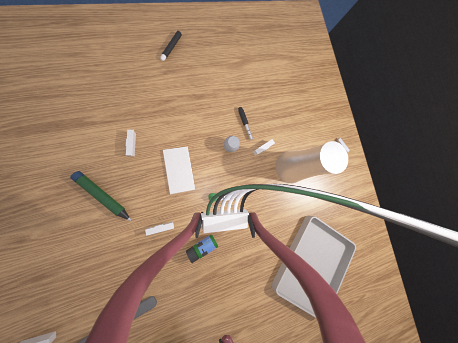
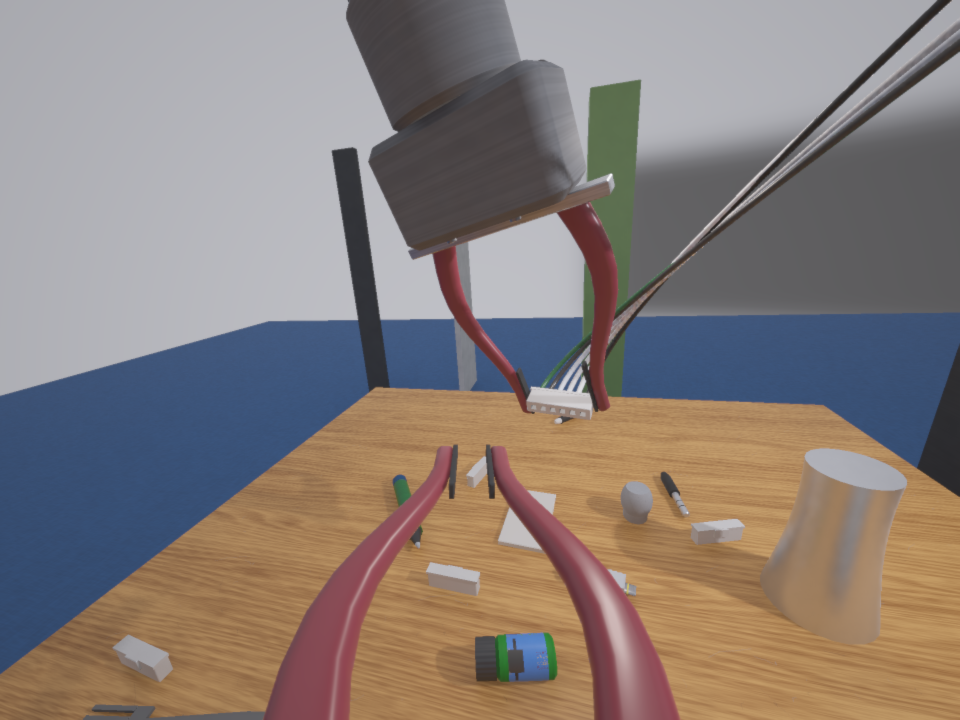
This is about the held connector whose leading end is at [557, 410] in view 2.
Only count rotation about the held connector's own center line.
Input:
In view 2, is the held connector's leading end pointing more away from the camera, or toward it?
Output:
toward
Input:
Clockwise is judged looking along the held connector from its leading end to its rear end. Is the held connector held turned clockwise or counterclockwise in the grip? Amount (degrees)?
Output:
clockwise, 13.2°
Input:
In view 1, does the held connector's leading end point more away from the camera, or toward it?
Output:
away
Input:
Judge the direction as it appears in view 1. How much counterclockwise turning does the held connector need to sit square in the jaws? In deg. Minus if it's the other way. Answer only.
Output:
-13.2
